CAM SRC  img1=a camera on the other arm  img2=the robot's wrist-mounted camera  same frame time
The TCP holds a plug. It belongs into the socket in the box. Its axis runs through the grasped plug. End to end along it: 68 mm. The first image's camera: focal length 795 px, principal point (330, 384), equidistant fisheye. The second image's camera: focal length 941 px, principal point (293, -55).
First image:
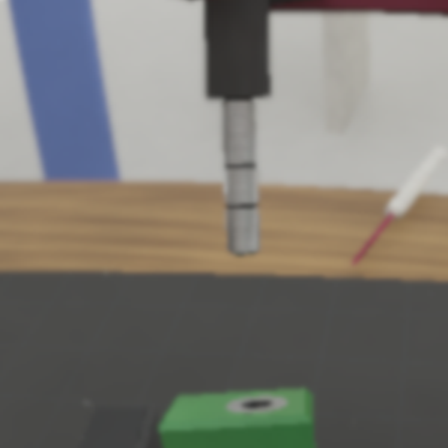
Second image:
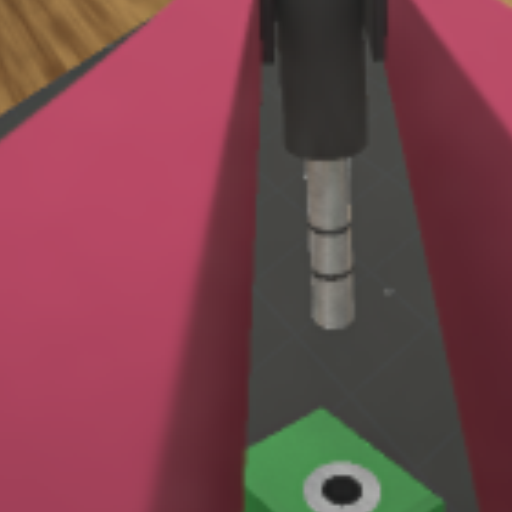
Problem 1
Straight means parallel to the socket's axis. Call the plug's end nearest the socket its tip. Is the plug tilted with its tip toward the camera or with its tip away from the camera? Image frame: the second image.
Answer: It's tilted 4° with its tip away from the camera.
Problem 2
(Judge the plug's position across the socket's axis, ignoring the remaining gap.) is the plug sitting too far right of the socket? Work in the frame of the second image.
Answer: no
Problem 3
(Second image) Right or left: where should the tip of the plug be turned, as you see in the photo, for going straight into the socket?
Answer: left
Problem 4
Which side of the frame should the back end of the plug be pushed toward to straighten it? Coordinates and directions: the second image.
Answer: Right
